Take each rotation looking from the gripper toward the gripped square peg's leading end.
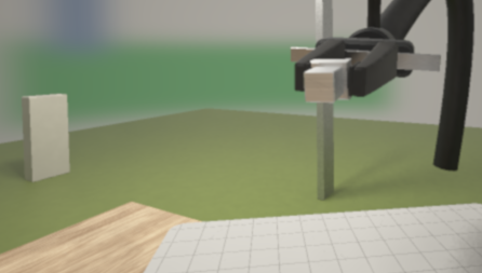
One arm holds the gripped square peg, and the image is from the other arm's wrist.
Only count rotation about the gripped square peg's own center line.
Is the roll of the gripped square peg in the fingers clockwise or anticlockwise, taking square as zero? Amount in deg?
4° clockwise

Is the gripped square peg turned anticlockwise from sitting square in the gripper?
no
